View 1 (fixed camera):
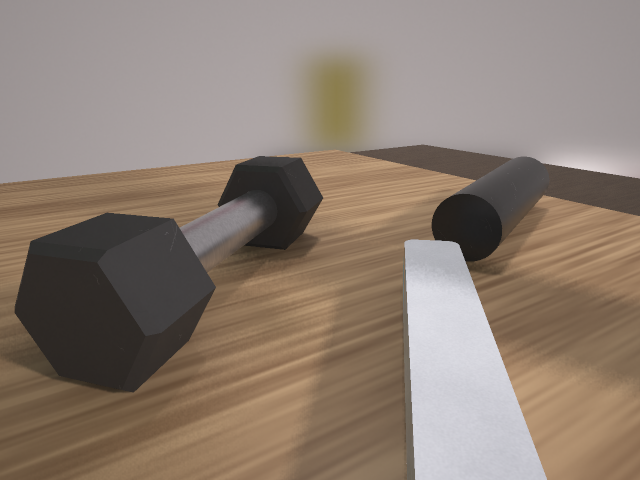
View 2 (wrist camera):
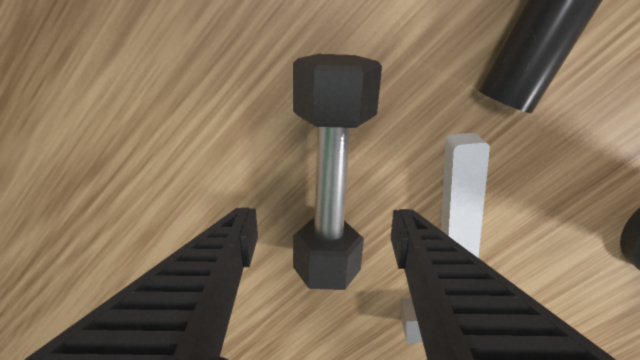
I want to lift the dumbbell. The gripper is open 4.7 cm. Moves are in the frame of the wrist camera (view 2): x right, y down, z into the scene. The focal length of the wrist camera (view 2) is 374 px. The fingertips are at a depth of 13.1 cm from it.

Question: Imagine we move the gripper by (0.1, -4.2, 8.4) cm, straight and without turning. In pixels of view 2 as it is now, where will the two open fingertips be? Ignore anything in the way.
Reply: (284, 132) and (365, 132)

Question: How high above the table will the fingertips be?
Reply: 7.8 cm

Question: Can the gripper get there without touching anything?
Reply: Yes.

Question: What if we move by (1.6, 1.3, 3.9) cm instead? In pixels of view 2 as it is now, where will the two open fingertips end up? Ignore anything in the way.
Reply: (306, 241) and (410, 242)

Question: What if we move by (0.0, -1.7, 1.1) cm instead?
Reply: (262, 173) and (386, 174)
